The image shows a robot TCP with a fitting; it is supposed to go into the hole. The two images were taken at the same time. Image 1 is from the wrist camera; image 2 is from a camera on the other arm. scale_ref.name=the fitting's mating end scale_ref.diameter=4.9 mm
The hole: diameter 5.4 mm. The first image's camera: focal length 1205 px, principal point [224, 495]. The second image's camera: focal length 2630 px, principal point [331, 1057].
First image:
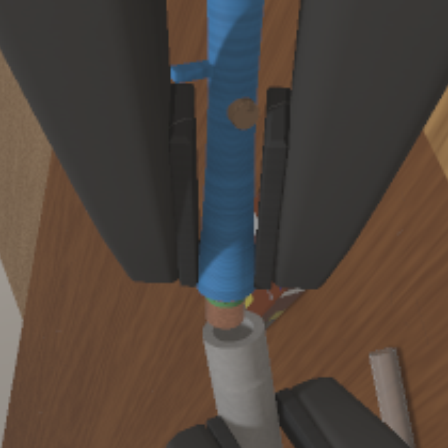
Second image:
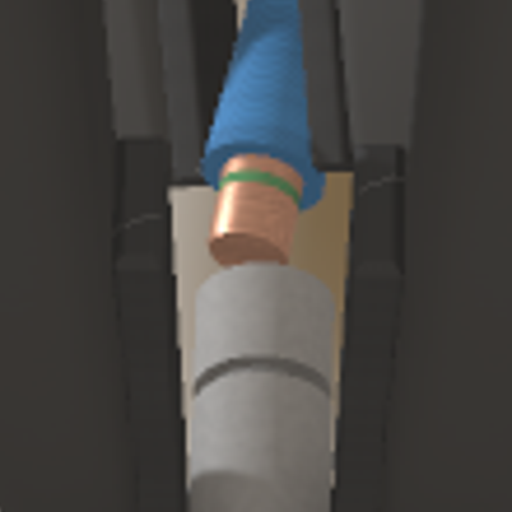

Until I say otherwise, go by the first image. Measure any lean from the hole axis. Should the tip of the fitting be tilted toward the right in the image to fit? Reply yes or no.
yes

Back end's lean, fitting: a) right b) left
a

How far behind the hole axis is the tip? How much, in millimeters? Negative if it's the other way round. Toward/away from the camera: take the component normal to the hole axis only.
-1.1

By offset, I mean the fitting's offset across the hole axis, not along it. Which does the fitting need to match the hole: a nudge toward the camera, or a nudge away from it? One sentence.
It needs a nudge away from the camera.

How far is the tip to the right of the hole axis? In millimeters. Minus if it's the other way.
-0.8

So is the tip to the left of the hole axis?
Yes
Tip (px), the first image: [224, 317]
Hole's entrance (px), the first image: [233, 329]
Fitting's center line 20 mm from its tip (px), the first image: [229, 176]
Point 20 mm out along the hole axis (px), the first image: [209, 192]
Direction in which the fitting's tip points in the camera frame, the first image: [-0.03, 0.71, 0.70]
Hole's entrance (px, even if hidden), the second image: [265, 303]
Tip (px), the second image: [247, 254]
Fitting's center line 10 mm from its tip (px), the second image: [277, 106]
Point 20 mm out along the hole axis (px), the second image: [272, 17]
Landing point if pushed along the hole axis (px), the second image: [246, 295]
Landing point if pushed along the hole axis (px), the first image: [227, 335]

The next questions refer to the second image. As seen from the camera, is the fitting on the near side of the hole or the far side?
near

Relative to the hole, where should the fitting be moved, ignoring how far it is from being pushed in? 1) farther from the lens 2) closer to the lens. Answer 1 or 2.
1
